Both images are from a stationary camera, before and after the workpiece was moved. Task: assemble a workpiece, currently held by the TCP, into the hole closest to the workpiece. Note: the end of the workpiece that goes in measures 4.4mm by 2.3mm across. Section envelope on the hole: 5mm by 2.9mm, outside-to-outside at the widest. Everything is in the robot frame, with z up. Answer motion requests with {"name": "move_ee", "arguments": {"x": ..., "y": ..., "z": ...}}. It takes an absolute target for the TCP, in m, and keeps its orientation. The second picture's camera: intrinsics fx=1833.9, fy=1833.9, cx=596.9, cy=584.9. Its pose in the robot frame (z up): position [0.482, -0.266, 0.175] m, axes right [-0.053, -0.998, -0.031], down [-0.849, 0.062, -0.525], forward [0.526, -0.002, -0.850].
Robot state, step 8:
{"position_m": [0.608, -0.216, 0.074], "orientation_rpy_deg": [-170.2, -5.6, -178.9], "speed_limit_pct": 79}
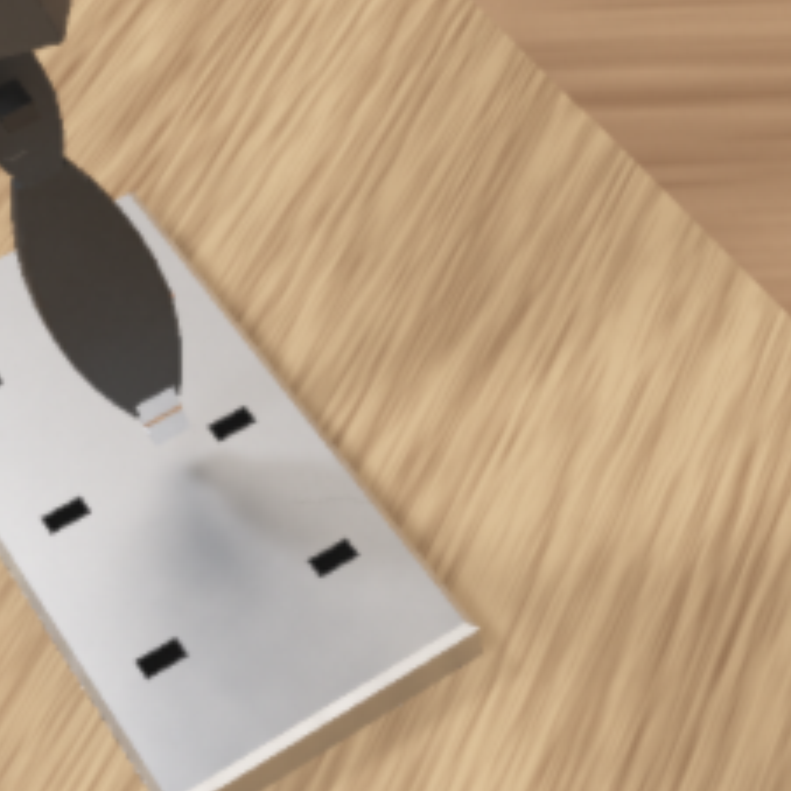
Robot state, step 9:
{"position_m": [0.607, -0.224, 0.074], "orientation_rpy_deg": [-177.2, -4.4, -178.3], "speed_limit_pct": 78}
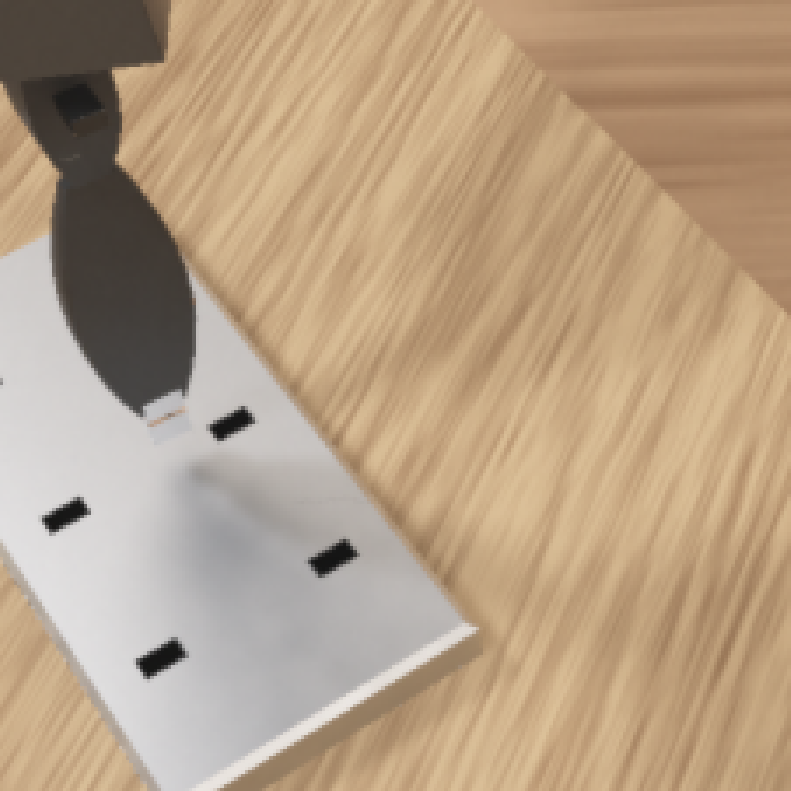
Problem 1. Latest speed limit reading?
78%
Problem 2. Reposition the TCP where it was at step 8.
{"name": "move_ee", "arguments": {"x": 0.608, "y": -0.216, "z": 0.074}}
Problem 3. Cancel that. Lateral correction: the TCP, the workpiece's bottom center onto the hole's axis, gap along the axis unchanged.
{"name": "move_ee", "arguments": {"x": 0.611, "y": -0.230, "z": 0.074}}
